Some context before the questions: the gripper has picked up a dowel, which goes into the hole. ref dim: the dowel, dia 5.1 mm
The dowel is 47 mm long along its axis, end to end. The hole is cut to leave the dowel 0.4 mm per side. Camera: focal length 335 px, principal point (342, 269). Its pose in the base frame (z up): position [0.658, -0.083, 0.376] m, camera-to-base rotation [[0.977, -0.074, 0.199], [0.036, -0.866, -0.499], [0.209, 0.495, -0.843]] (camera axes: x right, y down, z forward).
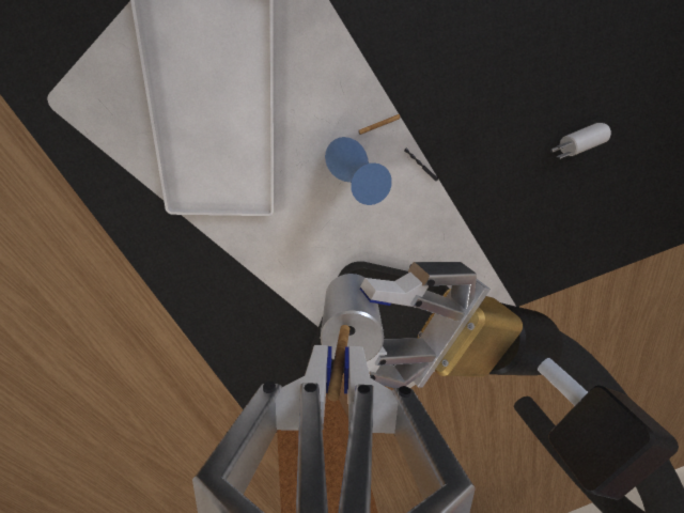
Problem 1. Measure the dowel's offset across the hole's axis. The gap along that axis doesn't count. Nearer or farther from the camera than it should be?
nearer
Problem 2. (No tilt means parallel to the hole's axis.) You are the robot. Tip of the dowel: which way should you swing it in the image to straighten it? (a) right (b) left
b
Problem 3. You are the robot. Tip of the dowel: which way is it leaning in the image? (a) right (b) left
a
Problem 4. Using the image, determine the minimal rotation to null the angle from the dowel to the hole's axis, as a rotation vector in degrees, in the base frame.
[-5, 6, -2]
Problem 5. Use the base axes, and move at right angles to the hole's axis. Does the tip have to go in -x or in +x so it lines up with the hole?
+x
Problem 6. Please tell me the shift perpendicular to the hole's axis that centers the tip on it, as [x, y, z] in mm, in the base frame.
[2.5, -2.7, 1.0]
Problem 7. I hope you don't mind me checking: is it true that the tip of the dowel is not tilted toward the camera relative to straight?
No
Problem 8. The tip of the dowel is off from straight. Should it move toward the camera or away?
away
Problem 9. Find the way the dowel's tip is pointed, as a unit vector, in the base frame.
[0.32, -0.05, -0.95]
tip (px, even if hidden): (345, 327)
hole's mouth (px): (349, 330)
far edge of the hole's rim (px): (349, 335)
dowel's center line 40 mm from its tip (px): (335, 384)
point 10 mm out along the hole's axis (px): (350, 341)
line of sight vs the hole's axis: 32°
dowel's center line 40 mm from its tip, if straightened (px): (345, 379)
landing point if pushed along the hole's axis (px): (345, 326)
